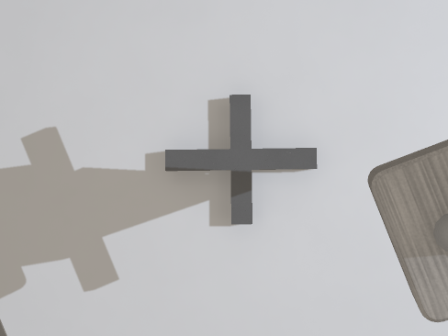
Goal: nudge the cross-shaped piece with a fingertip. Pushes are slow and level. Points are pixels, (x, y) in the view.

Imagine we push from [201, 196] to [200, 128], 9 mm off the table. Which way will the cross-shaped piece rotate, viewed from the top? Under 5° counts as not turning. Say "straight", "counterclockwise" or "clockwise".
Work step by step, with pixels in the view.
In the view, it goes mostly up.
The center of mass is at [240, 159].
The push's line passes left of the center of mass.
Pushing up, left of the center of mass, turns it clockwise.
Answer: clockwise
